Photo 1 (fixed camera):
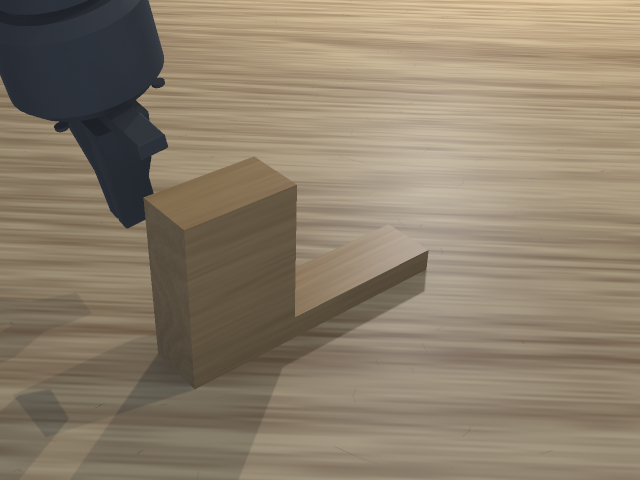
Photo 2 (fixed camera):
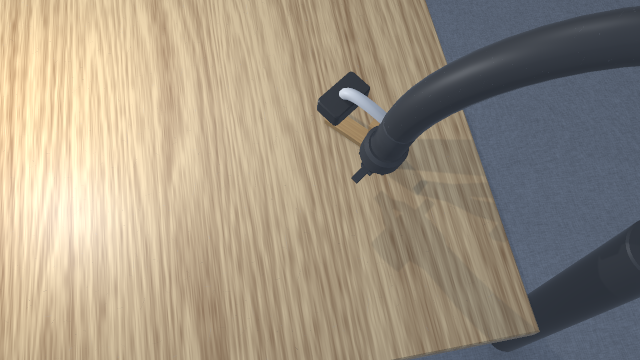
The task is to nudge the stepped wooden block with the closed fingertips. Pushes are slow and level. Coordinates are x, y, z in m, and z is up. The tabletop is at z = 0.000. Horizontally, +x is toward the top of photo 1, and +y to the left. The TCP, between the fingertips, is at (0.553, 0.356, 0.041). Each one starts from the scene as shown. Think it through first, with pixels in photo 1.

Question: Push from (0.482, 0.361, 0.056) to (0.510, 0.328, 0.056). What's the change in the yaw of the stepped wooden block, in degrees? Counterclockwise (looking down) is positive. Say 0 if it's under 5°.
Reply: Center of mass: (249, 273)
Path: (78, 287) to (190, 241)
The line of the push goes through the center of mass.
That leaves almost no lever to turn it.
Answer: 0

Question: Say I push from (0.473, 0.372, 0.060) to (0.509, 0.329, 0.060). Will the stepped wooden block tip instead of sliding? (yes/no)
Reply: Center of mass: (249, 273)
Path: (37, 296) to (185, 235)
The push is 0.060 m up, and the edge of the base is 0.088 m past the center of mass.
Tipping takes table friction over about 1.5, and most tables have less.
Answer: no
